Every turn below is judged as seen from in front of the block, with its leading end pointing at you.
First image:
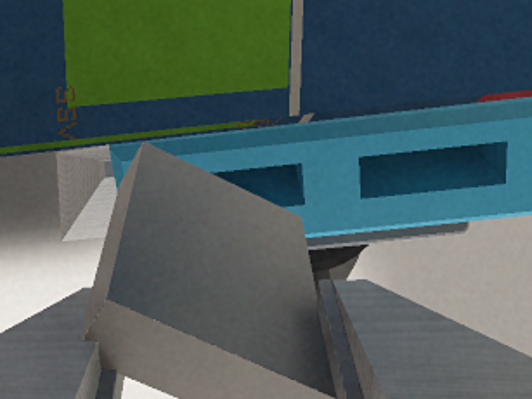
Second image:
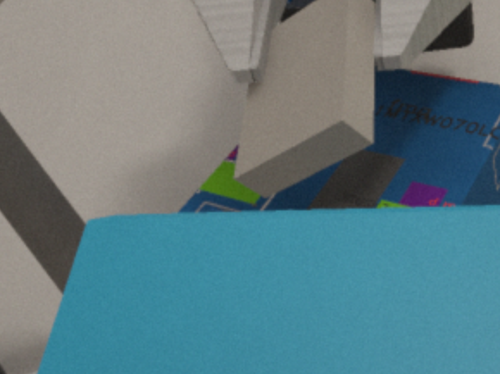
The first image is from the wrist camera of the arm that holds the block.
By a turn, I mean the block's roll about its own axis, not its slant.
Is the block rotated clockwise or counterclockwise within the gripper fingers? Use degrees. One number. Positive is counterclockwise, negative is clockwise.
30.0
